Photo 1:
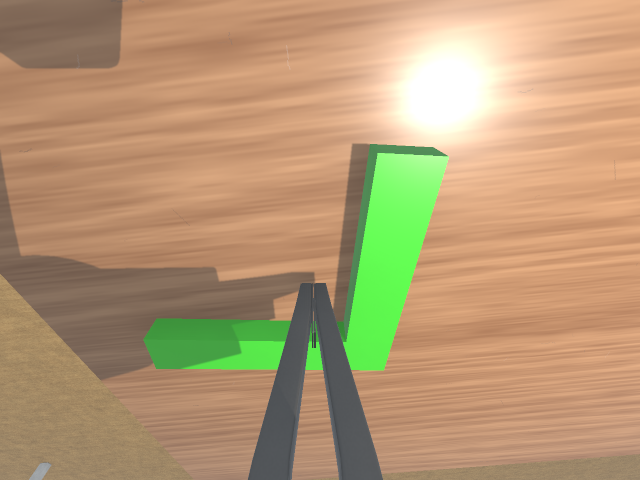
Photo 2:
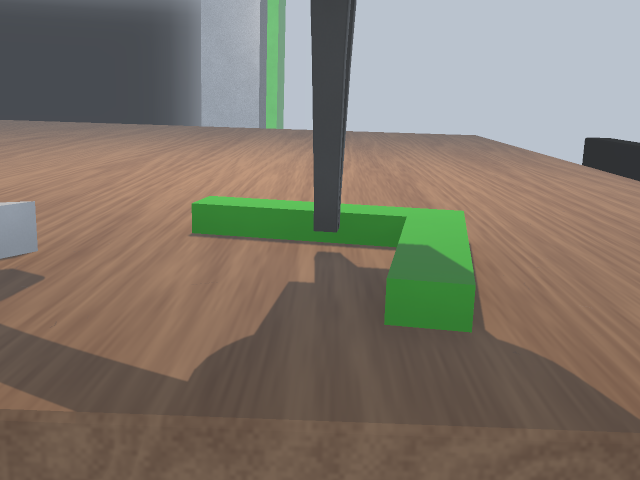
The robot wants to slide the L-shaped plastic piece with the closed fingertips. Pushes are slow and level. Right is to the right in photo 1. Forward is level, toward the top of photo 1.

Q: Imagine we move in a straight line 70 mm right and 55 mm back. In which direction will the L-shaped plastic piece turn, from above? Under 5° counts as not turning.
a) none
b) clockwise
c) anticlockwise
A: b

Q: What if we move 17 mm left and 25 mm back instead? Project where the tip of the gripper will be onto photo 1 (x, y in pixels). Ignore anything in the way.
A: [285, 322]

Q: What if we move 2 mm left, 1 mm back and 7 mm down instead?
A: [310, 284]

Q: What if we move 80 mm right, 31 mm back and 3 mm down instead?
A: [438, 321]

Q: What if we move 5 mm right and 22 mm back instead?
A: [321, 317]

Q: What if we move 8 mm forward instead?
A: [312, 279]

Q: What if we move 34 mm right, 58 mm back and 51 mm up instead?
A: [381, 442]
